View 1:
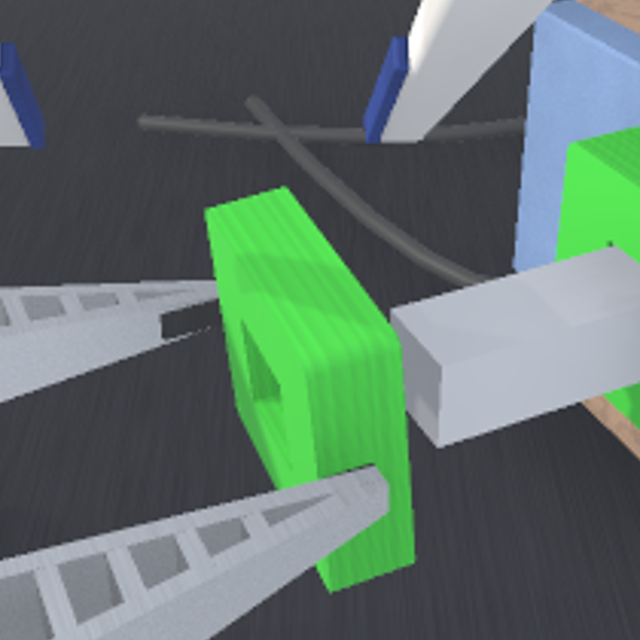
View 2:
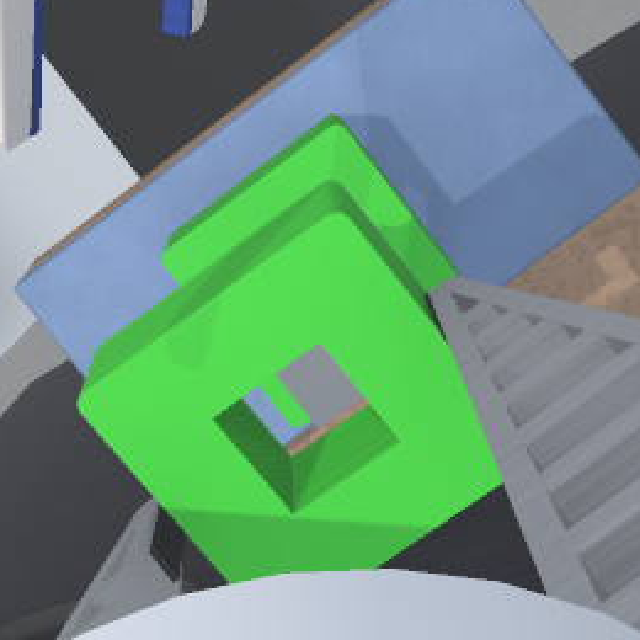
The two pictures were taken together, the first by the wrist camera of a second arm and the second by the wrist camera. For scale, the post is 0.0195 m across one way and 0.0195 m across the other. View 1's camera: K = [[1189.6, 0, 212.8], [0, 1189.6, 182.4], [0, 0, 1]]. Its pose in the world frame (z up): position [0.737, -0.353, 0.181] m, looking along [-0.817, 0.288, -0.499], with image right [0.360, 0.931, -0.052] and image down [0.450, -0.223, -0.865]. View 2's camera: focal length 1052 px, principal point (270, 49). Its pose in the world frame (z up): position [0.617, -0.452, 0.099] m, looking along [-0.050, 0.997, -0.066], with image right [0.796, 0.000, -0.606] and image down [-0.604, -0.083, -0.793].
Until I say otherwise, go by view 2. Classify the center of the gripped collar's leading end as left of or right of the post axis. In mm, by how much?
left, 5 mm
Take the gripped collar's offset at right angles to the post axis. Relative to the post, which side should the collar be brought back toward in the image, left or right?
Right
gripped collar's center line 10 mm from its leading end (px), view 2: (305, 408)
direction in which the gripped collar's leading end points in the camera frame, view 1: [0.95, -0.26, 0.19]
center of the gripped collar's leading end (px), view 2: (303, 379)
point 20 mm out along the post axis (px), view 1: (319, 406)
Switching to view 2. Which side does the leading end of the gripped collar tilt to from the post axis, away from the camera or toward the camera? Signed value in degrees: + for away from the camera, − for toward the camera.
-6.0
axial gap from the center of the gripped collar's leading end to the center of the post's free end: 12 mm
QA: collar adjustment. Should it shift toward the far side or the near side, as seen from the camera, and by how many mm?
Far side, 2 mm
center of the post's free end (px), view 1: (413, 377)
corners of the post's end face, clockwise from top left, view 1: (390, 309), (442, 367), (437, 448), (388, 387)
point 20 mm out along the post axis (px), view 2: (335, 404)
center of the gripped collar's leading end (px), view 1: (347, 367)
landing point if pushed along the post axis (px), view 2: (301, 352)
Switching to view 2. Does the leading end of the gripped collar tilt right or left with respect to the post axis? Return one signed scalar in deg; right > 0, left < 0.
0.7
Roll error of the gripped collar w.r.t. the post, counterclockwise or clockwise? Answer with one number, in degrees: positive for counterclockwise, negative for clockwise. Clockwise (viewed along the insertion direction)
0.3
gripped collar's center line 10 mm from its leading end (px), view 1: (298, 383)
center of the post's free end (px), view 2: (328, 359)
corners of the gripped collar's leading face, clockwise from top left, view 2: (88, 353), (333, 173), (516, 404), (275, 569)
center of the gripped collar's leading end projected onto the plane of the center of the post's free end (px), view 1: (405, 350)
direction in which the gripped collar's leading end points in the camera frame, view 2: [0.00, -0.19, 0.98]
